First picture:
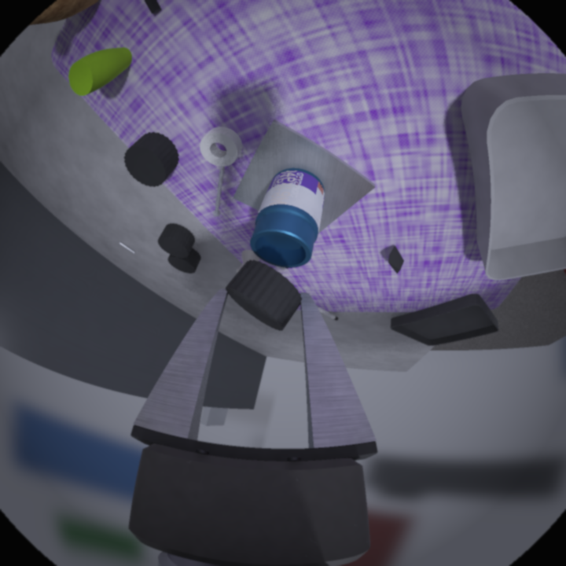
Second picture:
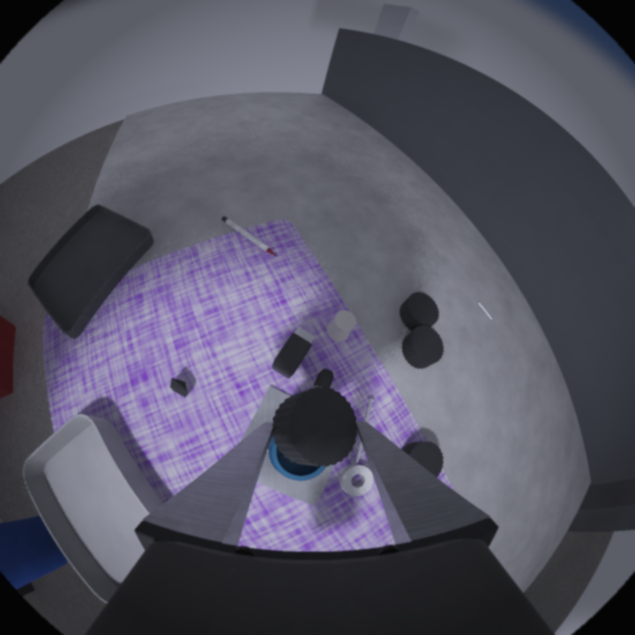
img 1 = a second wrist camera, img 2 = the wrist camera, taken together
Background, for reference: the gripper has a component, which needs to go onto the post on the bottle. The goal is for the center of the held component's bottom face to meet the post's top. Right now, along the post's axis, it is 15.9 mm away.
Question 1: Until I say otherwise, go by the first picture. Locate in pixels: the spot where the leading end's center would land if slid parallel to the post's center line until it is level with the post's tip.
[278, 264]
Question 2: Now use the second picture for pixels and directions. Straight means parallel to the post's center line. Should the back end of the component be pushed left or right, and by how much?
Left, 21°
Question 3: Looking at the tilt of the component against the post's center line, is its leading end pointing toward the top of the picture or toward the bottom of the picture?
Down
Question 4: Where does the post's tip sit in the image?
[301, 452]
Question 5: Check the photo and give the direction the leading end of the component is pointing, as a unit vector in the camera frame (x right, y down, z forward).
[-0.54, 0.42, 0.73]
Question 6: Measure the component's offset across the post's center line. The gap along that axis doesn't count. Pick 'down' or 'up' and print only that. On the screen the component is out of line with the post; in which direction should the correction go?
down
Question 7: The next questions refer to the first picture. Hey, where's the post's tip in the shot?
[280, 251]
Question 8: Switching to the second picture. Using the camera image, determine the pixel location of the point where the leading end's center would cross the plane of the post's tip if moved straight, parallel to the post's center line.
[302, 429]
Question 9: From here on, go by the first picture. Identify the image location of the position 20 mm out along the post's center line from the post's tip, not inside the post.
[272, 277]
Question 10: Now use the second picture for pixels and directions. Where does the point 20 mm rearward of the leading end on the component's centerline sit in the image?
[323, 426]
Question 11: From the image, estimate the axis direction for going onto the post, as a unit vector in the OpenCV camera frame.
[-0.20, 0.44, 0.88]
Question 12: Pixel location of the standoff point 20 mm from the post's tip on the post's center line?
[305, 454]
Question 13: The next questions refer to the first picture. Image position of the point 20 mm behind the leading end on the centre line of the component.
[256, 305]
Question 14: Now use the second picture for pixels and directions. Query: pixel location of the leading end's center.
[305, 428]
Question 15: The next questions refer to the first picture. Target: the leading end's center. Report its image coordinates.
[273, 283]
